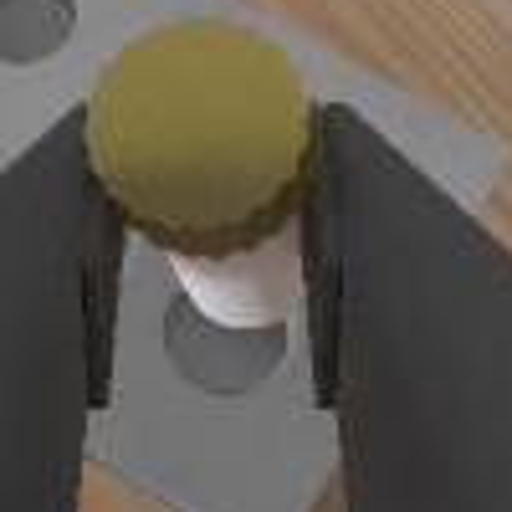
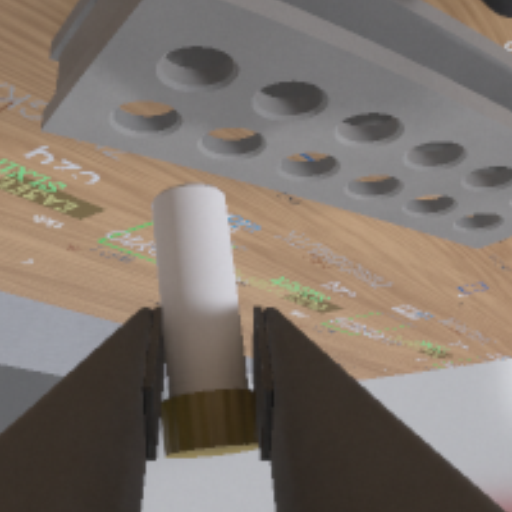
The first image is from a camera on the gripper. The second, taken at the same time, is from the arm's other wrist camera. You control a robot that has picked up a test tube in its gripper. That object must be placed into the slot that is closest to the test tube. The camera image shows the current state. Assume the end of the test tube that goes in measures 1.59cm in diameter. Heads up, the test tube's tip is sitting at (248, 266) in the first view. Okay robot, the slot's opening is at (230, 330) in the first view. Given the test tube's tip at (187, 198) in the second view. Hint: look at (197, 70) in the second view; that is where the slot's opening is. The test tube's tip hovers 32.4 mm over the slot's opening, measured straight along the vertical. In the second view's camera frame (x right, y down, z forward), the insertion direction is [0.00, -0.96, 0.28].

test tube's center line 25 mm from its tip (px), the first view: (228, 211)
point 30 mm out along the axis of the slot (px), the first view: (232, 278)
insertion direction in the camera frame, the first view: [0.00, 0.38, 0.93]
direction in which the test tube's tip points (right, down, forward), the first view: [0.11, 0.36, 0.93]
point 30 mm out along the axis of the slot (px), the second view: (196, 186)
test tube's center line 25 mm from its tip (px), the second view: (199, 309)
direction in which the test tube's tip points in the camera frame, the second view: [-0.11, -0.95, 0.30]
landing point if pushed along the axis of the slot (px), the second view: (189, 72)
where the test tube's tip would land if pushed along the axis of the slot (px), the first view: (243, 323)
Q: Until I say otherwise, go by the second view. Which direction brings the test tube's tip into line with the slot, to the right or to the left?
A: right
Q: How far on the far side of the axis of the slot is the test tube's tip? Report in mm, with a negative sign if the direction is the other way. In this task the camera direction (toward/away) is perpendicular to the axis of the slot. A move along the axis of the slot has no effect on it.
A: +1
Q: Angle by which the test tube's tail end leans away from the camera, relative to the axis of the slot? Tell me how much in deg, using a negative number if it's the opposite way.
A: -1.3
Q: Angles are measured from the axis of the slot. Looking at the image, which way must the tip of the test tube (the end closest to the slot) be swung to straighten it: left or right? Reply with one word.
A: right
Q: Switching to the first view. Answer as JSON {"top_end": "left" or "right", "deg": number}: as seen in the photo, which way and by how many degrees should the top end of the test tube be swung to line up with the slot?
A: {"top_end": "right", "deg": 6.1}
